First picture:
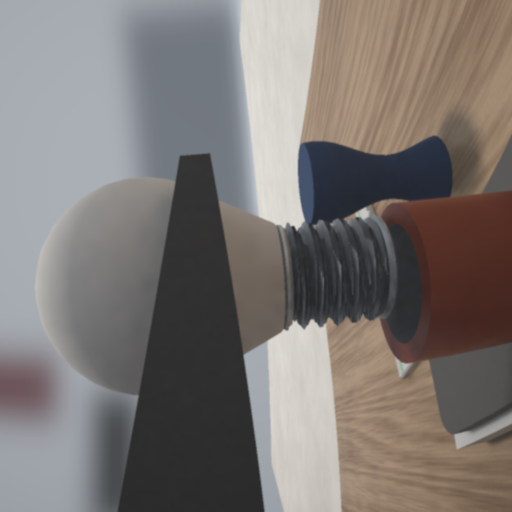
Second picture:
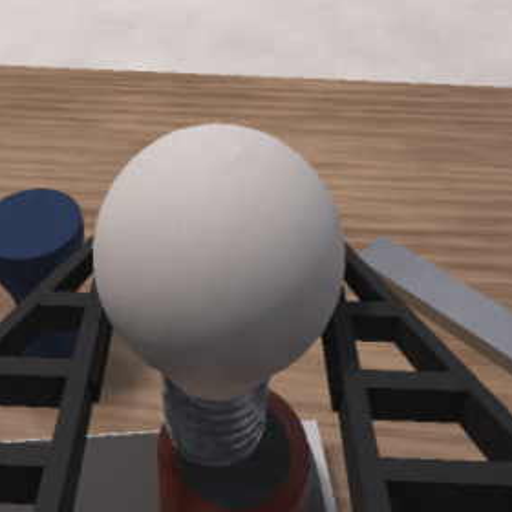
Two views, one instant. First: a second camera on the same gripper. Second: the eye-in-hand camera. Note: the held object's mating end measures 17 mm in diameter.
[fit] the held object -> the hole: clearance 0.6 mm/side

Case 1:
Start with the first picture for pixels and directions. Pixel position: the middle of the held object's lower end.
(381,266)
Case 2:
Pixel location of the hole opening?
(398,283)
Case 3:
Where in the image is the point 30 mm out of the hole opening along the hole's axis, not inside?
(199,302)
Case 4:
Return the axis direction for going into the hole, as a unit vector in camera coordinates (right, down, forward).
[0.99, -0.08, -0.12]
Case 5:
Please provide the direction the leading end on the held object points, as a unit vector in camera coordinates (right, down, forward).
[0.99, -0.08, -0.12]
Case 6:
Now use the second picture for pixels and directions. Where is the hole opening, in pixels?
(233,447)
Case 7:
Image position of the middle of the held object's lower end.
(214,417)
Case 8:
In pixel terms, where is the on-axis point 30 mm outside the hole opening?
(239,317)
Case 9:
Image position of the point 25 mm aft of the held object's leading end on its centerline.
(216,311)
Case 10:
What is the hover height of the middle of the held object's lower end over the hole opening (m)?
0.0010
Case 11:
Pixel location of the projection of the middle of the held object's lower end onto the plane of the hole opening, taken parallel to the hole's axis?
(214,421)
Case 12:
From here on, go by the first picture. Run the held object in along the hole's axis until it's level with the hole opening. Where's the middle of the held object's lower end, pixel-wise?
(387,266)
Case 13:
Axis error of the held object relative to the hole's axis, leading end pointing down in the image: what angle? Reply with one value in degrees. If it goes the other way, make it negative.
0
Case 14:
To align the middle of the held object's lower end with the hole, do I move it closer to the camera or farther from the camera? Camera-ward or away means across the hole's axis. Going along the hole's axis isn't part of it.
closer
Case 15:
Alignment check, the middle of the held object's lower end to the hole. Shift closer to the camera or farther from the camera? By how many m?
0.0044 m closer
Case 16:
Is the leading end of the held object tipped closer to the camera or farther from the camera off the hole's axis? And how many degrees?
0°
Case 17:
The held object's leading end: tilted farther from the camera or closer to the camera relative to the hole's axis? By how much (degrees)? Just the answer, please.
0°
